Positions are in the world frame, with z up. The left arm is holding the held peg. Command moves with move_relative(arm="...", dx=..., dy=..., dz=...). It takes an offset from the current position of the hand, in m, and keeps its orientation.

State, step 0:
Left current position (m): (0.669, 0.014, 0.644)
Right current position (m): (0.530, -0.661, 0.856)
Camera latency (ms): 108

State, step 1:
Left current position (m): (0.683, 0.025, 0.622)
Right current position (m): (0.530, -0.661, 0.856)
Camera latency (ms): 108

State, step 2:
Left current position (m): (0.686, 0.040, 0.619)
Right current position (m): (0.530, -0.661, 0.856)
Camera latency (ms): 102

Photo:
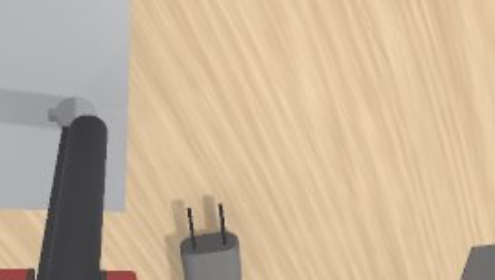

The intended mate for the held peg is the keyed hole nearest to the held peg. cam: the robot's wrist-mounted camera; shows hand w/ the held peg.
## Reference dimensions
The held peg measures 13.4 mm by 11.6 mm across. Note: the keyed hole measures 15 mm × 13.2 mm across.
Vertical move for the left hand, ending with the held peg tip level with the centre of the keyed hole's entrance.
move_relative(arm="left", dx=0.000, dy=0.000, dz=-0.009)
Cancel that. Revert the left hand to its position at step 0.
move_relative(arm="left", dx=-0.017, dy=-0.026, dz=0.025)
